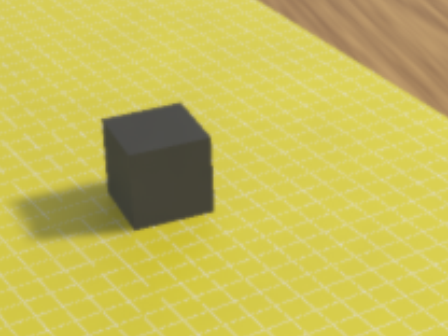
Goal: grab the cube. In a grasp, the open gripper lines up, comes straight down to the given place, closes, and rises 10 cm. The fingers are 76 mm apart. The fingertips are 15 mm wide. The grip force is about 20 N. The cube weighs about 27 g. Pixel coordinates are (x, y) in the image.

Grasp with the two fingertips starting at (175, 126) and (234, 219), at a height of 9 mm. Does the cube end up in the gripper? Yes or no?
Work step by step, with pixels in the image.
Way in: clear.
The fingers overlap it by 22 mm from their tips.
Width at the pads: 31 mm
Once gripped, the pads press on it head-on.
Weight: about 27 g
Center of mass: (158, 165), 15 mm horizontally from the middle of where it's gripped
The pads can hold that.
Answer: Yes
